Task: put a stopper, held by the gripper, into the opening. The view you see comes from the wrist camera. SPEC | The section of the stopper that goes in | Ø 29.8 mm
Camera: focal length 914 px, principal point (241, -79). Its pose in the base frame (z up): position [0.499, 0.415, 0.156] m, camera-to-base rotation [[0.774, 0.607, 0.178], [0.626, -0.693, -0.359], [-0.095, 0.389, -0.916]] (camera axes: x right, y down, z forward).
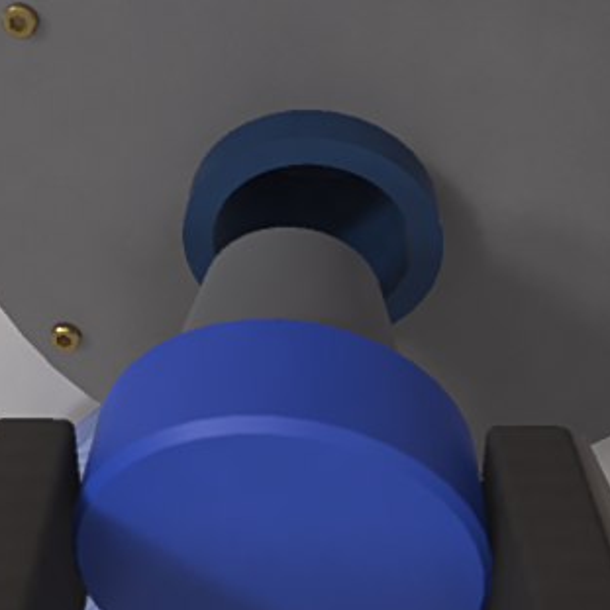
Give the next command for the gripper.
Shift the stopper 2 mm right and 7 mm away from the camera. Then push it straight in.
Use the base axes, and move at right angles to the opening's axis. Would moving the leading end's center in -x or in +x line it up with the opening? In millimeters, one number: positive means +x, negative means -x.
6
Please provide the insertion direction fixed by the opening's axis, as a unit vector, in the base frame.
[0.00, 0.00, -1.00]
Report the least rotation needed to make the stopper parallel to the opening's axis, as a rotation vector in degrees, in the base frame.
[0, 0, 0]
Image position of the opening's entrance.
(311, 245)
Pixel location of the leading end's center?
(292, 297)
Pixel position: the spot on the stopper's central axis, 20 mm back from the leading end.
(284, 432)
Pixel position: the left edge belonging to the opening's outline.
(212, 238)
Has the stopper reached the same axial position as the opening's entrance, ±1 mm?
no
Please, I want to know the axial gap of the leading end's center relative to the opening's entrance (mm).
17
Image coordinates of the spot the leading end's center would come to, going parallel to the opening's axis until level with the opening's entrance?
(297, 208)
